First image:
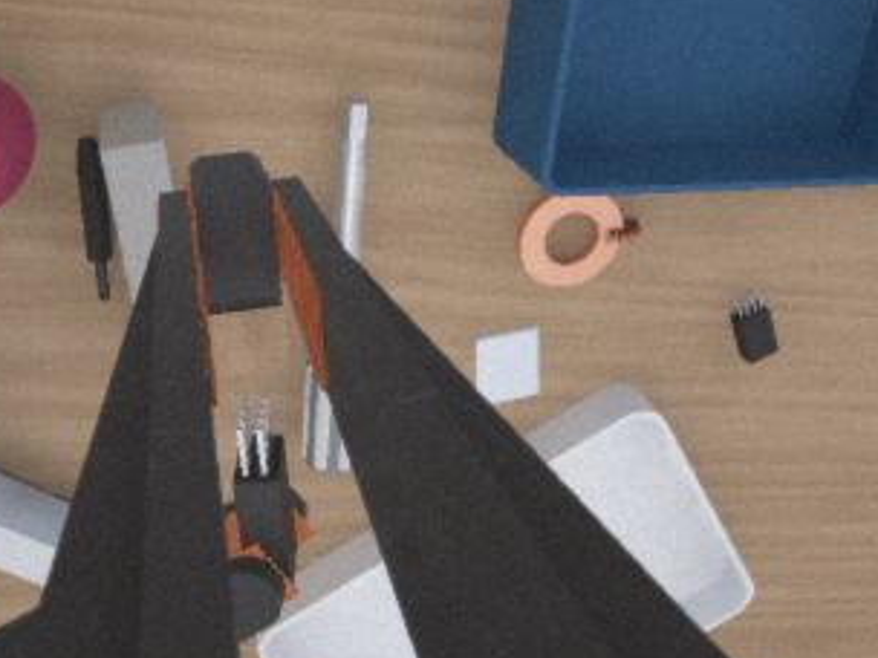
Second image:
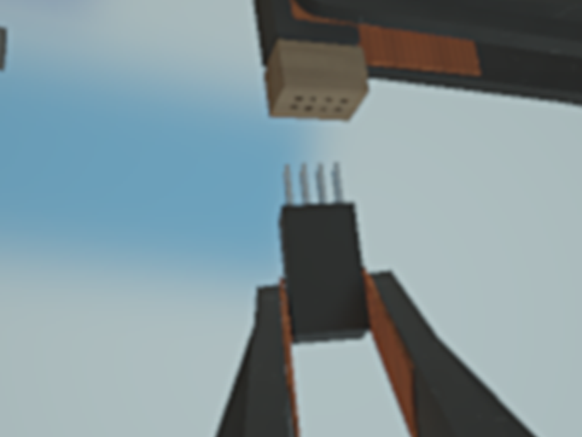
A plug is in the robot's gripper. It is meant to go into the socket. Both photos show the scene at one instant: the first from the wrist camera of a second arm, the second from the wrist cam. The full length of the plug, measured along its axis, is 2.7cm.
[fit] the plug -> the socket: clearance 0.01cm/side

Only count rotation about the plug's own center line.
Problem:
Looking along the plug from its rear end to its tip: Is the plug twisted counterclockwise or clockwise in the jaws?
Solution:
clockwise

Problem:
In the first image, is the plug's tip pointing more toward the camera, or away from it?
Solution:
toward

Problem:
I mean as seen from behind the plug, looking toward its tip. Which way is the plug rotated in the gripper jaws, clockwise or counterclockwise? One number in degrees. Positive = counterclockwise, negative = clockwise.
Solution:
-7.9

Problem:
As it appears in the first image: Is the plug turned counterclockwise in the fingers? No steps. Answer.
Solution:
yes

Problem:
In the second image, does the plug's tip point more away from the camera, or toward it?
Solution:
away
